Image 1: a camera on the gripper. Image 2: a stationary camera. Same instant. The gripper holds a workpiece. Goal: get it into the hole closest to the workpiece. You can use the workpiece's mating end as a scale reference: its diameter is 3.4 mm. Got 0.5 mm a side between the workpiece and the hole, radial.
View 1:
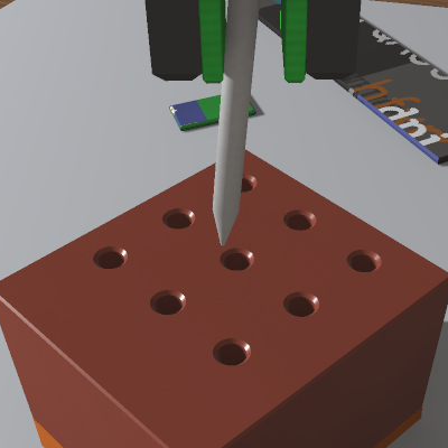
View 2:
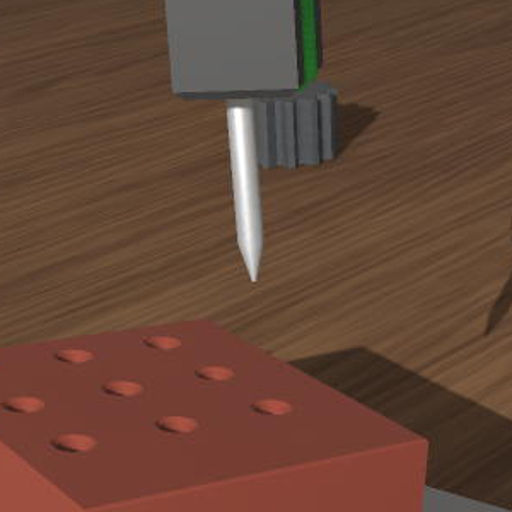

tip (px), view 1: (222, 244)
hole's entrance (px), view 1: (231, 351)
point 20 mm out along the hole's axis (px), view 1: (227, 245)
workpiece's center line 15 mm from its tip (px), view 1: (232, 135)
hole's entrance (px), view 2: (271, 407)
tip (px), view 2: (254, 281)
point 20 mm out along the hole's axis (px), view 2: (279, 264)
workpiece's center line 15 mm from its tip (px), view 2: (244, 166)
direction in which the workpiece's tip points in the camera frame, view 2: [0.08, 0.98, 0.21]
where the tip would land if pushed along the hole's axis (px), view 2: (247, 406)
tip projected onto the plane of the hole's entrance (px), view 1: (226, 336)
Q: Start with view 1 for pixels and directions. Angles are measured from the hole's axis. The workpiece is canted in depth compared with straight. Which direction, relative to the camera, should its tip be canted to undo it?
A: Away from the camera
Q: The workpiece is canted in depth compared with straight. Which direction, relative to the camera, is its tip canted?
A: Toward the camera
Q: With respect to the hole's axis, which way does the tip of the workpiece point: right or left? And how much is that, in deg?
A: 7° left
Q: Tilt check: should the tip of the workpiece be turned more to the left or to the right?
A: right
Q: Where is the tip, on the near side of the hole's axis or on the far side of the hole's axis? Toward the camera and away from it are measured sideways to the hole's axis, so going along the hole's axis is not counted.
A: far side
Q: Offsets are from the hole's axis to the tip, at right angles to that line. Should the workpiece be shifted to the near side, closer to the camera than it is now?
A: Yes
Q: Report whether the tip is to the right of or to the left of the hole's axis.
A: left
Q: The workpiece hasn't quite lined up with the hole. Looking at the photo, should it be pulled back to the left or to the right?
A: It should be pulled back to the right.
